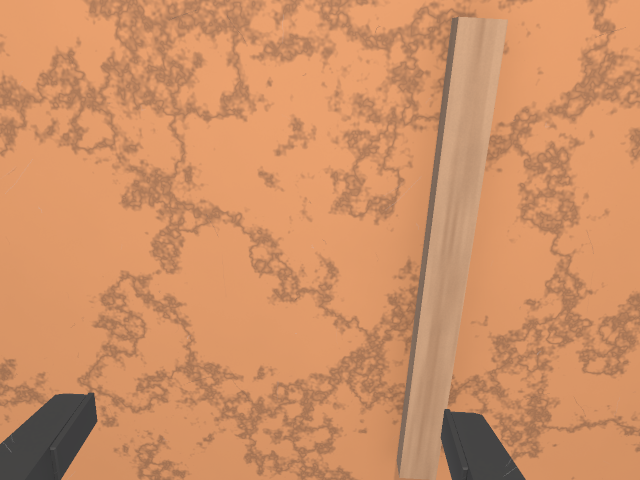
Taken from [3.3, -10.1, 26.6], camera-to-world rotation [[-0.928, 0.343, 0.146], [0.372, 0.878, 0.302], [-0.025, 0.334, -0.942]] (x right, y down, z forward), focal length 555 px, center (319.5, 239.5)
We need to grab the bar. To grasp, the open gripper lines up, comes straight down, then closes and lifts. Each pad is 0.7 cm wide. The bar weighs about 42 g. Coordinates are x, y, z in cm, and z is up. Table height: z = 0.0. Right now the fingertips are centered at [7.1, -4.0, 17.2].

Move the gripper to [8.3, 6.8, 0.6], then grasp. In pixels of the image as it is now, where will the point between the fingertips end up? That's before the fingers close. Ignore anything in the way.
[363, 383]

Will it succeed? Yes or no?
No
